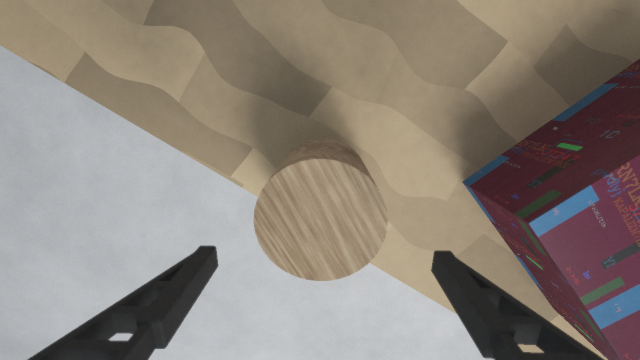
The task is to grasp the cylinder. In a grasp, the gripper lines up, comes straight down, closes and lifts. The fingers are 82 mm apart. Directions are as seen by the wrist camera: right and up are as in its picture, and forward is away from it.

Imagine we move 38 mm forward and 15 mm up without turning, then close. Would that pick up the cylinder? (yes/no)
yes
